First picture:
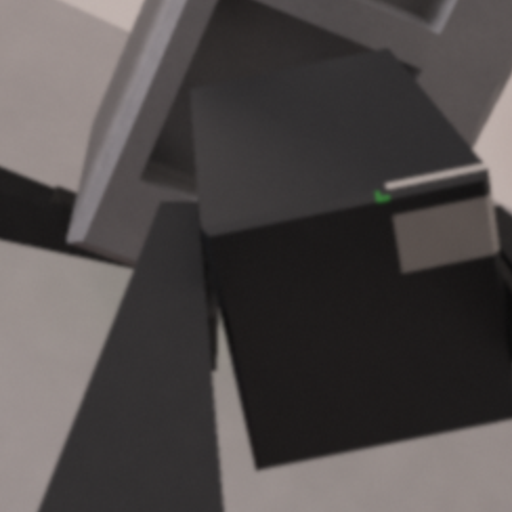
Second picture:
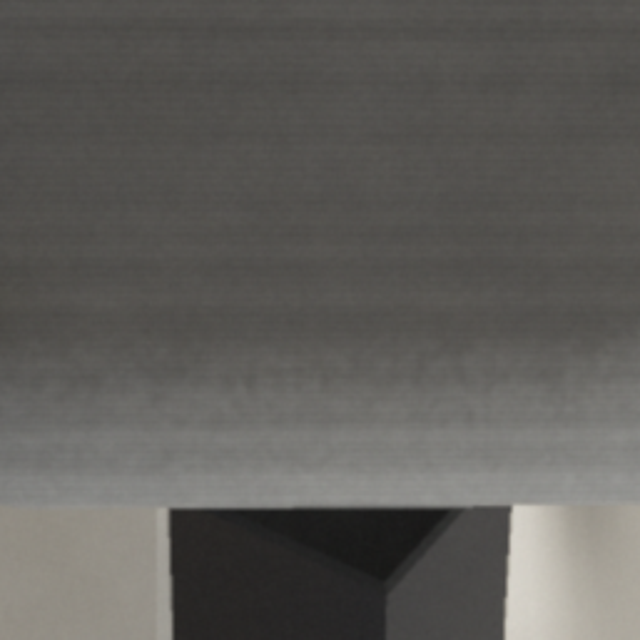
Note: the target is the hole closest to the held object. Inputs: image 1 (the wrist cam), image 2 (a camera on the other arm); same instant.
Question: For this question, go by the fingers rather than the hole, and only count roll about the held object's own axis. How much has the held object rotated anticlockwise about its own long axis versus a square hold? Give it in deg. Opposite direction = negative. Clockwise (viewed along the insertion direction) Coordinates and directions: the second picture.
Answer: +13
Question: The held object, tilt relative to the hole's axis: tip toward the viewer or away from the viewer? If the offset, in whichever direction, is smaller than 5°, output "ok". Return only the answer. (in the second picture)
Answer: ok
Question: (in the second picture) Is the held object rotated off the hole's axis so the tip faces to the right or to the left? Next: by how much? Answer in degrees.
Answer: 0°
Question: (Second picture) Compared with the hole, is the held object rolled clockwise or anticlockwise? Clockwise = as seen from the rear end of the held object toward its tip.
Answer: Anticlockwise
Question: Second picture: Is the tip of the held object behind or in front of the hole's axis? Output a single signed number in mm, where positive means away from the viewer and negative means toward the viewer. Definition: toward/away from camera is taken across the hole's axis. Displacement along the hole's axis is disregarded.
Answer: +2.7
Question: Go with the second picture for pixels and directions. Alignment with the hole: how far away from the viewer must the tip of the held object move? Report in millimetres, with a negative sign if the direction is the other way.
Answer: -2.7
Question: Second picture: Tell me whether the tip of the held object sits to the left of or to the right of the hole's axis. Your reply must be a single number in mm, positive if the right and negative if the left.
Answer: 0.0
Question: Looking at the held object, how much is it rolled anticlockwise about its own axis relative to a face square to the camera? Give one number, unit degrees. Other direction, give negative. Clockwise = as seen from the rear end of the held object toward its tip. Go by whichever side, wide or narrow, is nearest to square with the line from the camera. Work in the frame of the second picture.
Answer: +33
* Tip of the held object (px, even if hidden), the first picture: x=306, y=159
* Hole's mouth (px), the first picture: x=279, y=125
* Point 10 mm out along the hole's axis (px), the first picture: x=286, y=148
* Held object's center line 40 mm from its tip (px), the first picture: x=357, y=300
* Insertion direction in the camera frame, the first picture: [-0.04, -0.28, 0.96]
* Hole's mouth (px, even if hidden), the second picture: x=348, y=381
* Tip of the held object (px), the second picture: x=346, y=466
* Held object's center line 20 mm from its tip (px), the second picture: x=344, y=623
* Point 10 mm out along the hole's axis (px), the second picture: x=346, y=467
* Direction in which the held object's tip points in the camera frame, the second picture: [0.01, -0.96, -0.28]
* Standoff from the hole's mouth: 11.8 mm
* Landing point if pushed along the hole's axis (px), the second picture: x=347, y=367
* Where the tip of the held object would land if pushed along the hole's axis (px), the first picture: x=295, y=131
